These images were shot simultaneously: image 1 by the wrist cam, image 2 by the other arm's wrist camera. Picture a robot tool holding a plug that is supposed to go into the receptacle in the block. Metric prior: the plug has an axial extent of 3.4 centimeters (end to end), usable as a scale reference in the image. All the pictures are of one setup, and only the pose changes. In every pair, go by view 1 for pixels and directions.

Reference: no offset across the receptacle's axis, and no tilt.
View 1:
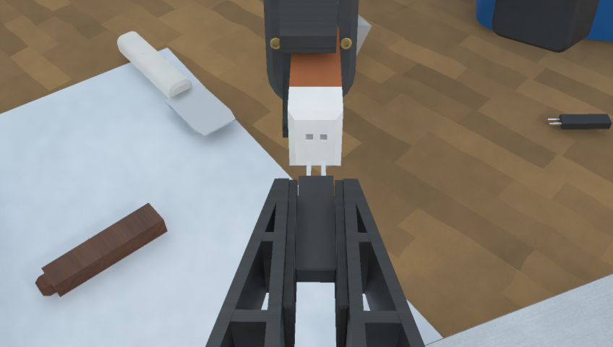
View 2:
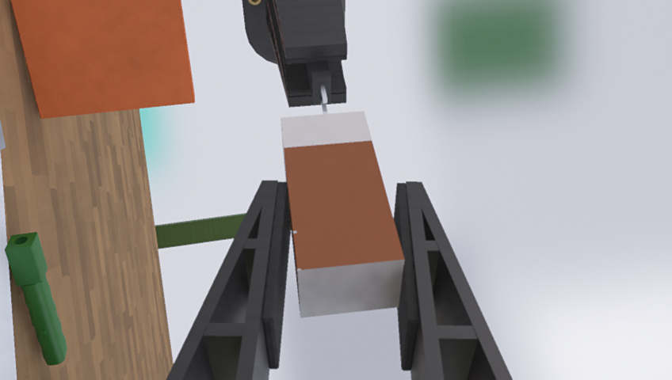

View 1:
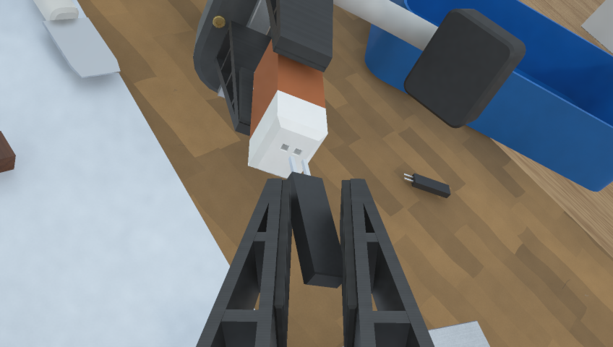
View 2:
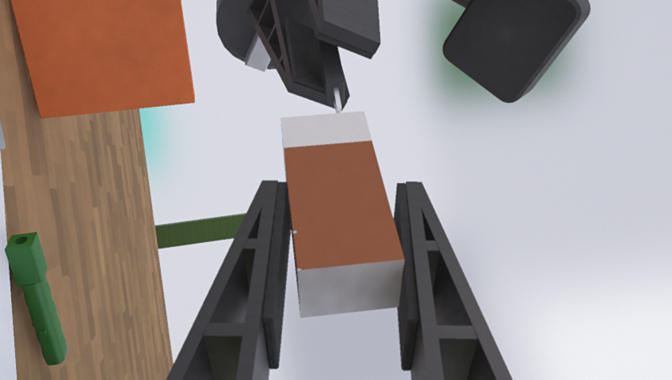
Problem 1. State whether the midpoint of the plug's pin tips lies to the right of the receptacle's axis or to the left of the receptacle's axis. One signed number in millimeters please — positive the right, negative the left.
1.5
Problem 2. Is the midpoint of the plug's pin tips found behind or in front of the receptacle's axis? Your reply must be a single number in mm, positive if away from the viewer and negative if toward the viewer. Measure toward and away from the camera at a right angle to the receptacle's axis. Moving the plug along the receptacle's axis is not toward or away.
-2.5
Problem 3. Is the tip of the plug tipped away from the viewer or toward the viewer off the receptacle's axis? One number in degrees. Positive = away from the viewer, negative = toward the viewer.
-5
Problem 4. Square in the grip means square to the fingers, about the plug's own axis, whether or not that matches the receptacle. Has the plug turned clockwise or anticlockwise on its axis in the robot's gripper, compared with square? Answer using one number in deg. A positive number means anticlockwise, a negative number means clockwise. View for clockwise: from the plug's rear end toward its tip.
-29
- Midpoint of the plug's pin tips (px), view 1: (297, 159)

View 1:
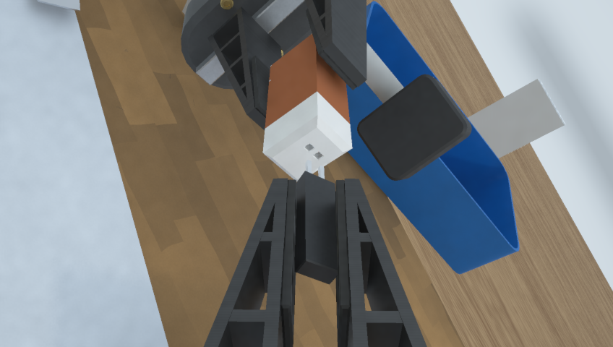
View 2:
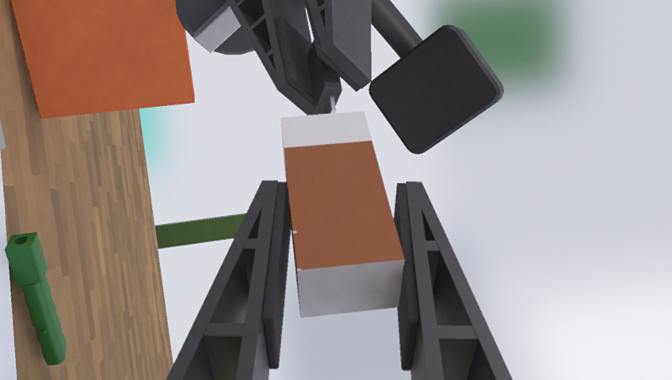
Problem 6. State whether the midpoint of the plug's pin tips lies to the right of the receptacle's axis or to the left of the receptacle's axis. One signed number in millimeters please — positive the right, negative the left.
0.2
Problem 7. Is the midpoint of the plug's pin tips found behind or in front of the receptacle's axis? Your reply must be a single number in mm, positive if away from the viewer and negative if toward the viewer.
-1.4
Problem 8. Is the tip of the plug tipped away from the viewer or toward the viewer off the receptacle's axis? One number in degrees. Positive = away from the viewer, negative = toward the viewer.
2
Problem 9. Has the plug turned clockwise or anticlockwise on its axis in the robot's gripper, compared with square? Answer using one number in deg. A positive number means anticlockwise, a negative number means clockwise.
-30
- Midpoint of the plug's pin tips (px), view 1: (314, 164)

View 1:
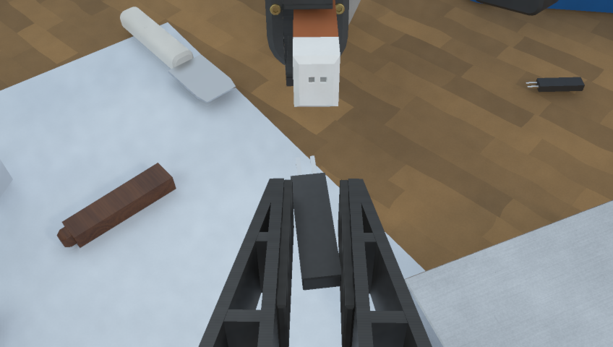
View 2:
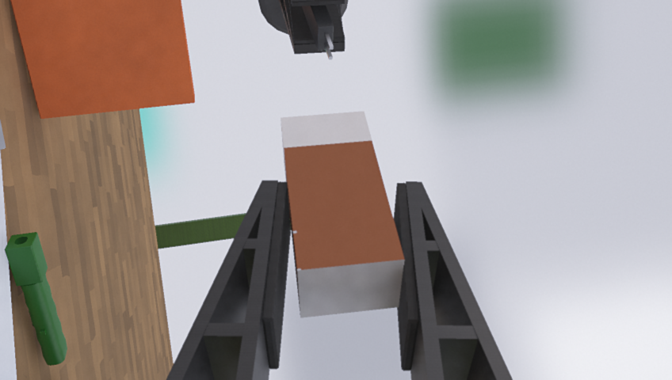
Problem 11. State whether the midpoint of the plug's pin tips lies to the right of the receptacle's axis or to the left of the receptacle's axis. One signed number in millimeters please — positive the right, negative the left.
-3.8
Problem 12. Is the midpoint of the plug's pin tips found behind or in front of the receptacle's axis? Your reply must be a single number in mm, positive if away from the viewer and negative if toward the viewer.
-5.2
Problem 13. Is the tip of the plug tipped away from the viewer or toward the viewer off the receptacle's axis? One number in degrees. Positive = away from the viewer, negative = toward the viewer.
-6
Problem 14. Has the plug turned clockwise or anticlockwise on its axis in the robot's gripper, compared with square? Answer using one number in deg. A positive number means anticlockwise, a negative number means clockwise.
1
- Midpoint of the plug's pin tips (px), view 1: (304, 158)

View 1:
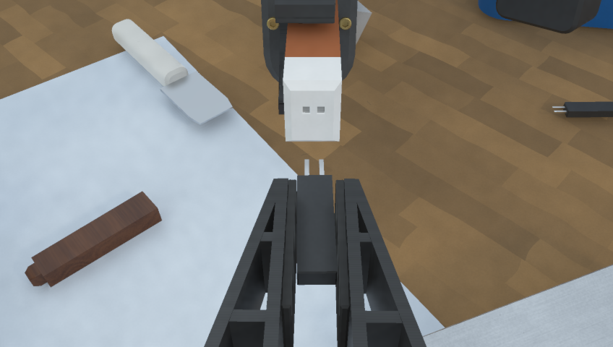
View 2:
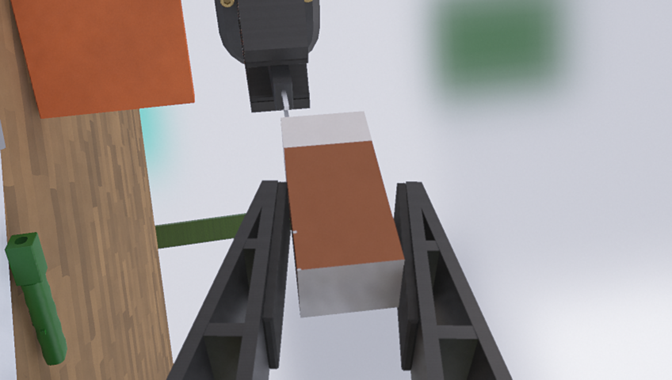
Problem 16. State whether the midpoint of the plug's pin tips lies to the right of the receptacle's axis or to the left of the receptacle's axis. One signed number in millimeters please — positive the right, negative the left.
0.3
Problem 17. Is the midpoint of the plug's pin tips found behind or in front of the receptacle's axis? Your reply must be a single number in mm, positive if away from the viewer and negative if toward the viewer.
9.3
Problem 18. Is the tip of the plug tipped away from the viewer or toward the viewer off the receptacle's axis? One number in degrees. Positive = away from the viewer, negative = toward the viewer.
-3
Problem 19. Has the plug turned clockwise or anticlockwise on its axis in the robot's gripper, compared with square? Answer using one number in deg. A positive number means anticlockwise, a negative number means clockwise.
0
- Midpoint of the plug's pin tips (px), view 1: (314, 160)

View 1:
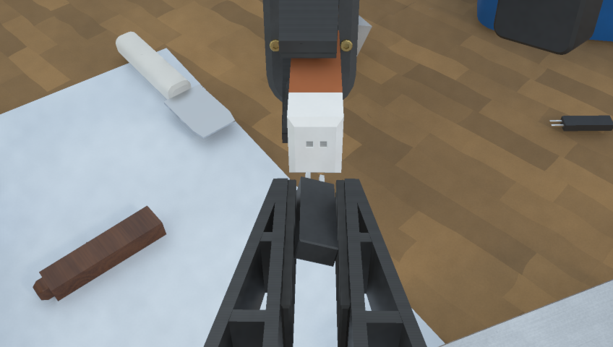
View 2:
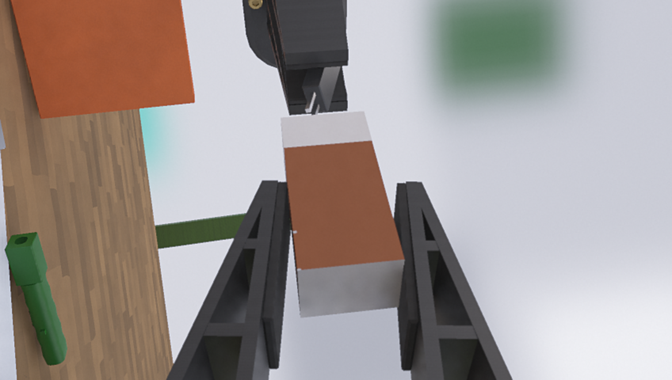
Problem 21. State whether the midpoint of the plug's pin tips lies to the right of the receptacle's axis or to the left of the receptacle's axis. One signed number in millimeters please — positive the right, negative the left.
-0.4
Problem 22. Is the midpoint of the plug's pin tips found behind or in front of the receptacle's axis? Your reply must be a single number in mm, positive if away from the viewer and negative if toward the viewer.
4.0
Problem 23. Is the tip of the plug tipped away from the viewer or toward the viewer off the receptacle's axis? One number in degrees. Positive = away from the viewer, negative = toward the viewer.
16
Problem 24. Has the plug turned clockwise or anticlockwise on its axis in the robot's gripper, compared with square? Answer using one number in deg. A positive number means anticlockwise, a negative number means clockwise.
-15
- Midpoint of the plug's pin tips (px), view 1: (314, 175)
